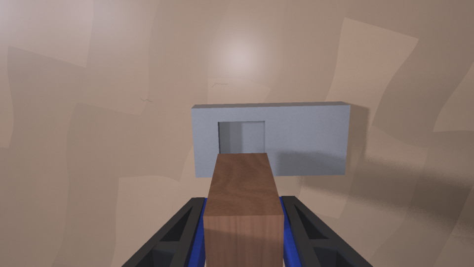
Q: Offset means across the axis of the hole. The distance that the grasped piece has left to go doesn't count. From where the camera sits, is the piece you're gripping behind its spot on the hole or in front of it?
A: Behind

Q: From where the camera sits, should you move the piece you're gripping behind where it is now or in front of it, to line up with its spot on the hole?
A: In front
